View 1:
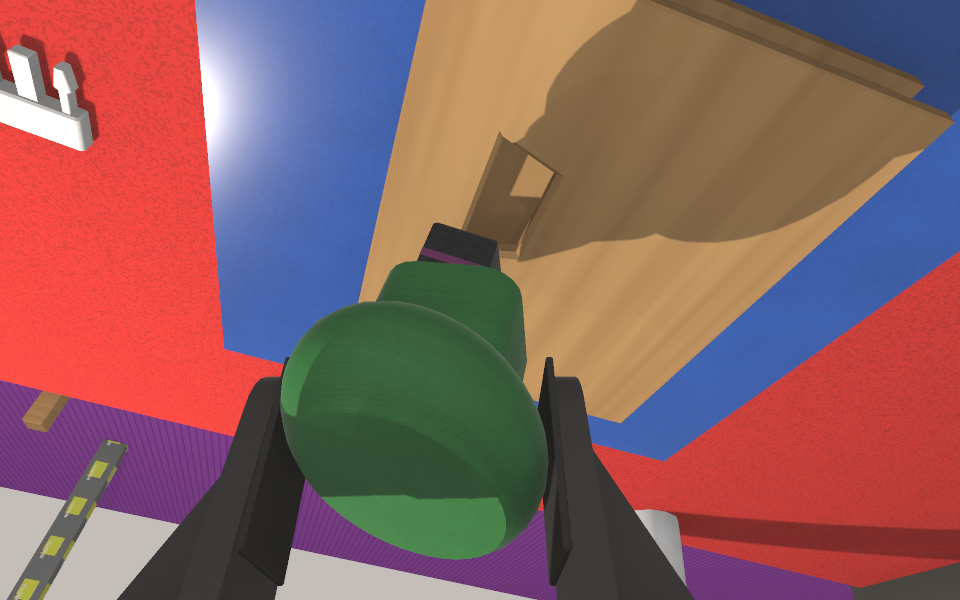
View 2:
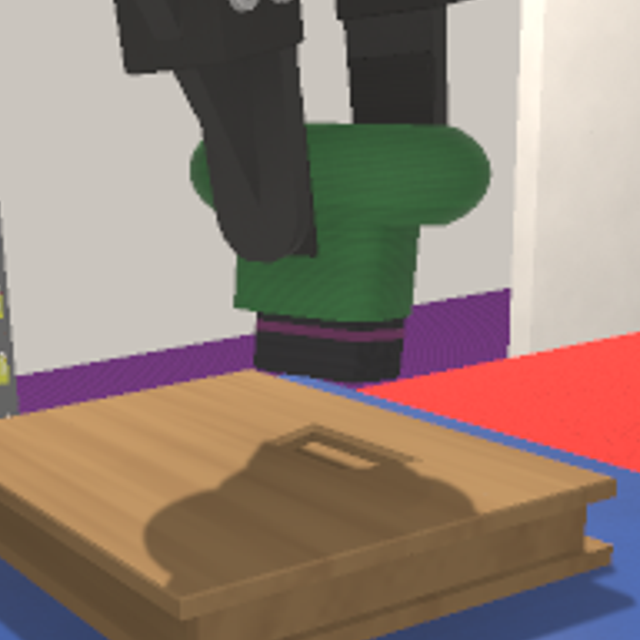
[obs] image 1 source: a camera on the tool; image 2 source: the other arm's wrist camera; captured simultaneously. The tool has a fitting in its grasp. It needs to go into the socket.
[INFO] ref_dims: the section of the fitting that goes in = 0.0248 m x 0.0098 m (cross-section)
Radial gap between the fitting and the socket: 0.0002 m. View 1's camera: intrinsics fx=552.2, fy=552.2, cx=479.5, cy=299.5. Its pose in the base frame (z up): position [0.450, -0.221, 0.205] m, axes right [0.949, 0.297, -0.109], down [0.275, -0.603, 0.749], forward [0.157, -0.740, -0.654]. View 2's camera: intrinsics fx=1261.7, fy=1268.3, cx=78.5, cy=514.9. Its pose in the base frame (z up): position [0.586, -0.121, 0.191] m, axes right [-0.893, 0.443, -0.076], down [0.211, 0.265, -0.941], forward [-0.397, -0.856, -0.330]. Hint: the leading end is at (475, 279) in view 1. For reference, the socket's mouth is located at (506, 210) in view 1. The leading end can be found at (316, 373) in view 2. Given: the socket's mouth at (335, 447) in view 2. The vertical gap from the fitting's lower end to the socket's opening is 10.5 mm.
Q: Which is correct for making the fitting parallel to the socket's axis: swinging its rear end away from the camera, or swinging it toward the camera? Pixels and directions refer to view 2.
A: Toward
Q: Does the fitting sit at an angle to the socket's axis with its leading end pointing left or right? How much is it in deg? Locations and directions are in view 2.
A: Left, 5°
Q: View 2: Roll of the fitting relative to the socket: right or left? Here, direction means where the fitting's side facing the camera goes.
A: Right
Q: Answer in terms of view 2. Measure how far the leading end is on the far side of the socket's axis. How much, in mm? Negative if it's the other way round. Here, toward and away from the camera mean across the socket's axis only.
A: 7
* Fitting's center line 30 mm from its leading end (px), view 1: (423, 435)
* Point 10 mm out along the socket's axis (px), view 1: (501, 250)
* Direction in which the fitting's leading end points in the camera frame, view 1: [0.22, -0.72, 0.66]
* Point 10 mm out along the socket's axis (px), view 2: (334, 387)
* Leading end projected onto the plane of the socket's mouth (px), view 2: (317, 435)
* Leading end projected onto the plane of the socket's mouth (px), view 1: (481, 237)
